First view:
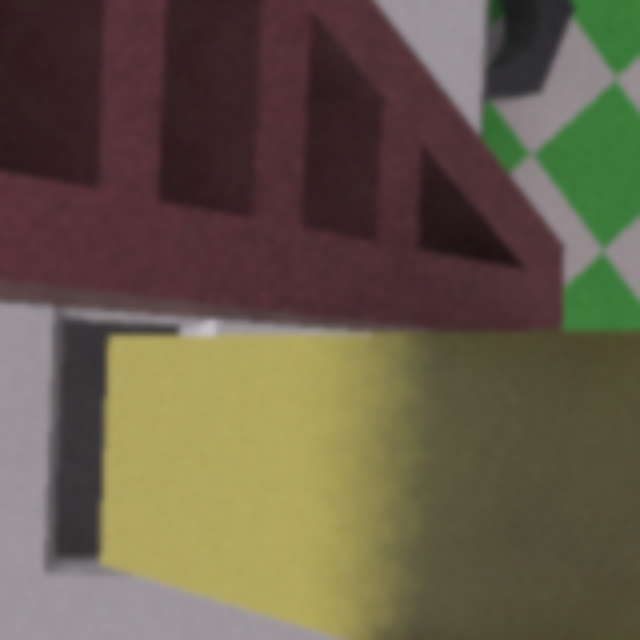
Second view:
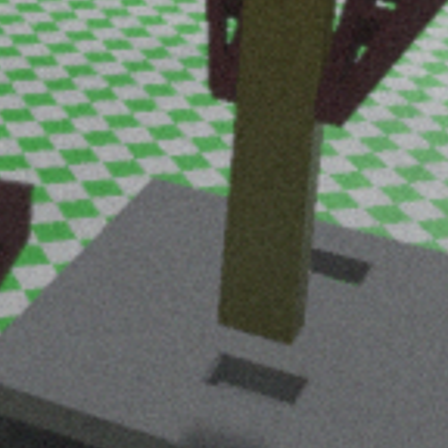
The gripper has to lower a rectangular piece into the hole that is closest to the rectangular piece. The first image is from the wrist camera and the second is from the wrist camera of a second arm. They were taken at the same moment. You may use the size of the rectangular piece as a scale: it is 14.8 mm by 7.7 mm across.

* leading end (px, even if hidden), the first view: (159, 452)
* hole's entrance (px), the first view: (131, 442)
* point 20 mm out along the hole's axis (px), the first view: (215, 453)
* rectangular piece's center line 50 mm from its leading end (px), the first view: (445, 492)
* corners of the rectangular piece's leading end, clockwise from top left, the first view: (118, 350), (207, 355), (199, 552), (110, 550)
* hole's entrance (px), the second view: (255, 380)
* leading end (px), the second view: (260, 327)
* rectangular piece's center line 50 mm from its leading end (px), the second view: (283, 81)
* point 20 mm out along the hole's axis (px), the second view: (264, 286)
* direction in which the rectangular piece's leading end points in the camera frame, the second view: [-0.05, 0.97, 0.25]
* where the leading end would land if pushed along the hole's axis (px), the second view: (255, 377)
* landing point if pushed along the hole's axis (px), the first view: (117, 446)
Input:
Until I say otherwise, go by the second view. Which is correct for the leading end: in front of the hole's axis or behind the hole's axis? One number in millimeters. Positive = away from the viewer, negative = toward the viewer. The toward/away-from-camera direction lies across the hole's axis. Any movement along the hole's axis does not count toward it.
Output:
1.0
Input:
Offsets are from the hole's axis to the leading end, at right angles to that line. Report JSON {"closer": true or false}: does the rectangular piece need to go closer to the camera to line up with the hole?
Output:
{"closer": true}
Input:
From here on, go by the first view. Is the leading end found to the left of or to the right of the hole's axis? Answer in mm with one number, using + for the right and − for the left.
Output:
-1.0
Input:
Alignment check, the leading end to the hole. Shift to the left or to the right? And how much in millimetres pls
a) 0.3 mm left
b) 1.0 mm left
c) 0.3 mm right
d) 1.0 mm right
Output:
d
